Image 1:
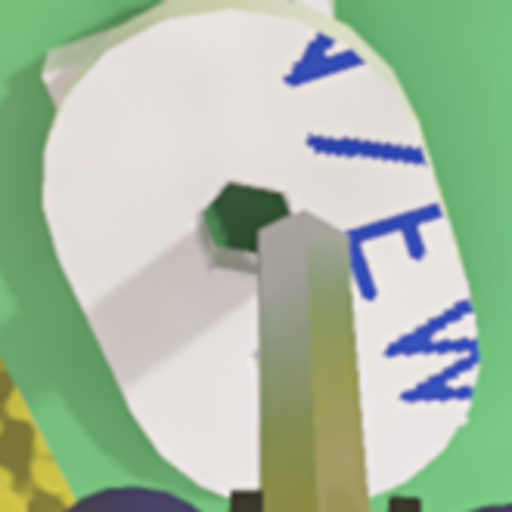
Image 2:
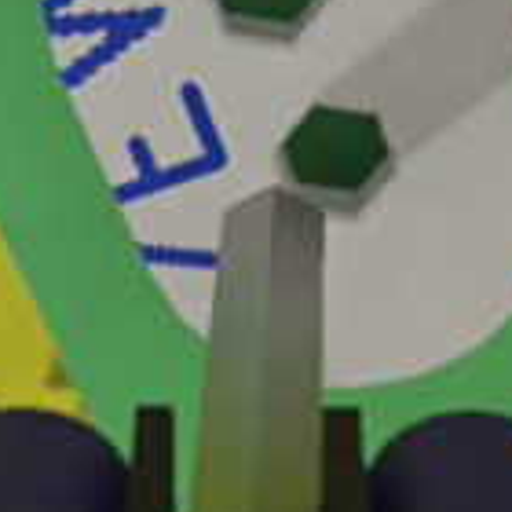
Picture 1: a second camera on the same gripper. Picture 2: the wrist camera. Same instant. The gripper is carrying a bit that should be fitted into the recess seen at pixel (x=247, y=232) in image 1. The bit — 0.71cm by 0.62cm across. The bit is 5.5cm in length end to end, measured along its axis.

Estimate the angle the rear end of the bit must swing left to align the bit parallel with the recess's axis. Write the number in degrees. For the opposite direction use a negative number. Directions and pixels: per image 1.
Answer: 1
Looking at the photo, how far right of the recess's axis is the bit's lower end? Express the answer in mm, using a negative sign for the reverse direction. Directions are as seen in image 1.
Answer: 3.9
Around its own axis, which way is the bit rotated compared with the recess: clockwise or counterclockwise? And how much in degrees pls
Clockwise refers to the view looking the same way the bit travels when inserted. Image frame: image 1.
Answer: 22° clockwise
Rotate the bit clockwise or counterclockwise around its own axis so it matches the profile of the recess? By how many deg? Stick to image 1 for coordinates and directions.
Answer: 22° counterclockwise
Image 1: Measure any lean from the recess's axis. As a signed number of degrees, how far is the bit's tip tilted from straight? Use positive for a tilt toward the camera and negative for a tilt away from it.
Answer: +2°
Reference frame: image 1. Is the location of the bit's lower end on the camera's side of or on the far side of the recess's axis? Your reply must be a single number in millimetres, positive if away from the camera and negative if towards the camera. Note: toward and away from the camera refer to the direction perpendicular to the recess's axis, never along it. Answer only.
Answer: -1.9
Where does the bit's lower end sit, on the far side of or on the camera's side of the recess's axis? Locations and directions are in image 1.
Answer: camera's side
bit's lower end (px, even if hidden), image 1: (302, 252)
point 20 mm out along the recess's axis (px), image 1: (242, 371)
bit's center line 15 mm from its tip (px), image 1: (306, 369)
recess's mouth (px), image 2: (336, 163)
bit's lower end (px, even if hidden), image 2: (273, 236)
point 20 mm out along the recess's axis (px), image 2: (341, 309)
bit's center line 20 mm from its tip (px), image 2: (264, 386)
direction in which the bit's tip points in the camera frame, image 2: [0.01, -0.58, 0.82]
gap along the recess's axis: 6.7 mm
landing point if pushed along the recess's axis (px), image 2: (274, 190)
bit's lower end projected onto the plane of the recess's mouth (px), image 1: (301, 210)
